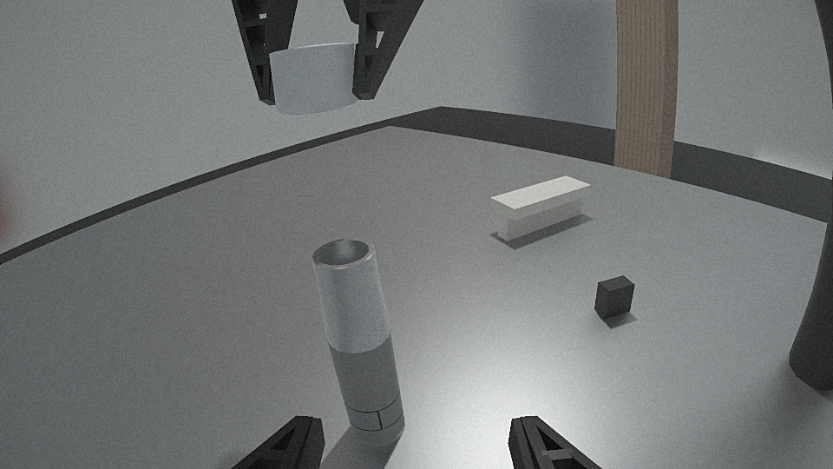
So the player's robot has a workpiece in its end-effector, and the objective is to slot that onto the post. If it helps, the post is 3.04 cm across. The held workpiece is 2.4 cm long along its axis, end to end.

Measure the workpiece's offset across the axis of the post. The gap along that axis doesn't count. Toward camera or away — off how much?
2.2 mm toward the camera.

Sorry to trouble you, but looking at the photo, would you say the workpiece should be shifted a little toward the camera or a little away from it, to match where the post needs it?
away

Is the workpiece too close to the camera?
Yes.

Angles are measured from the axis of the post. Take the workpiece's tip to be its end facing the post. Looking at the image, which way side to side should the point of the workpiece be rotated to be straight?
Right

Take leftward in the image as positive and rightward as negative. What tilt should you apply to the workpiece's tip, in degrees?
-2°

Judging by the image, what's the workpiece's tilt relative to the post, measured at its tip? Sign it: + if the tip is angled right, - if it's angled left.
-2°

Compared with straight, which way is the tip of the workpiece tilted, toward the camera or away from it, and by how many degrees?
Away from the camera, 4°
